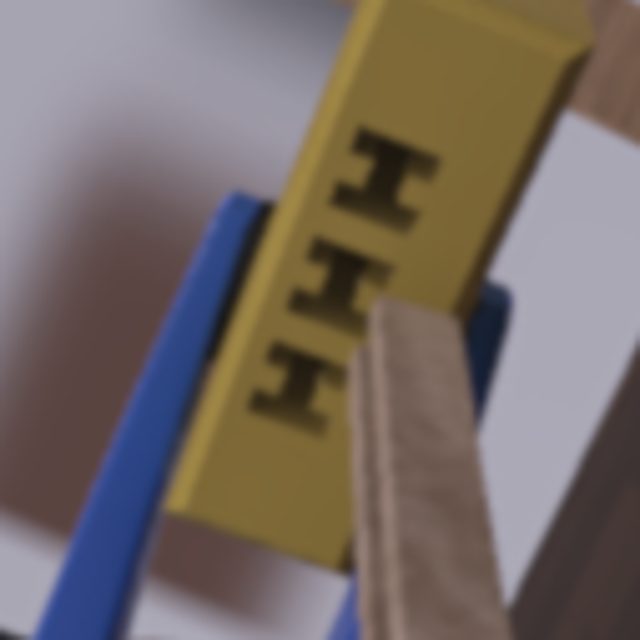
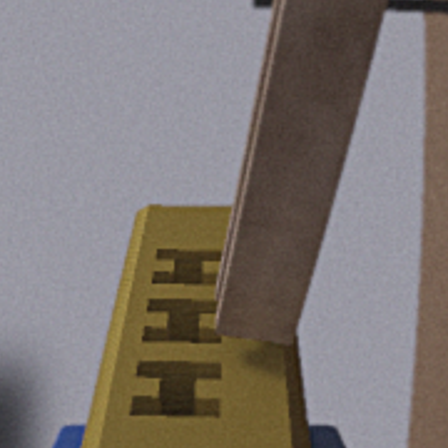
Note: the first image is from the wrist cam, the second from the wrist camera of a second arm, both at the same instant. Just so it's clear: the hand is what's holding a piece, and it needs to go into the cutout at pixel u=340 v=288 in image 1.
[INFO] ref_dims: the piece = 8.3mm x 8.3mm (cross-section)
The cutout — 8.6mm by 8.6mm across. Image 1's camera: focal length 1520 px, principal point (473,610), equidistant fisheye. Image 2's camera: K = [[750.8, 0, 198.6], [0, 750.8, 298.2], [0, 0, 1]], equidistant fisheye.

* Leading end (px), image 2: (252,319)
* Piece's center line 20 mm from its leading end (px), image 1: (413,447)

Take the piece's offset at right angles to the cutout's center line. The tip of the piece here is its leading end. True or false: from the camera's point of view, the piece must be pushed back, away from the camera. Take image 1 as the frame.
False

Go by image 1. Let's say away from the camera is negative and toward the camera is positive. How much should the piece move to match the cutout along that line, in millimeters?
+3 mm
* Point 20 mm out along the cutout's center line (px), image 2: (181,152)

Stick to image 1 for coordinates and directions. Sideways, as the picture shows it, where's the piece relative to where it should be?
Too far right

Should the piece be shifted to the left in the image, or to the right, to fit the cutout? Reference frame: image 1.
It should be shifted to the left.
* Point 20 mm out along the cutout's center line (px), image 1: (314,366)

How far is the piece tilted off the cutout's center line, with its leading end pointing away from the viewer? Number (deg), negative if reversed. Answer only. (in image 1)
-5.1

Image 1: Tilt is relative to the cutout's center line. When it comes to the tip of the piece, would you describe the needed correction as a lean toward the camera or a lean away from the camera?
Away
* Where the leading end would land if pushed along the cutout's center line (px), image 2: (251,331)
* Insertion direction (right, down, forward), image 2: [0.00, 0.84, 0.54]
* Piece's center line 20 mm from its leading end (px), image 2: (292,154)
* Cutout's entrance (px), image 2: (183,319)
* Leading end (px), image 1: (403,339)
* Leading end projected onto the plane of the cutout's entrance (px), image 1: (404,333)

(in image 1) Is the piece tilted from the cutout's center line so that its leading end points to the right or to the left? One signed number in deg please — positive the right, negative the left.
-8.1

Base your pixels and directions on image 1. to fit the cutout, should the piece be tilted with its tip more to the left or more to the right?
right
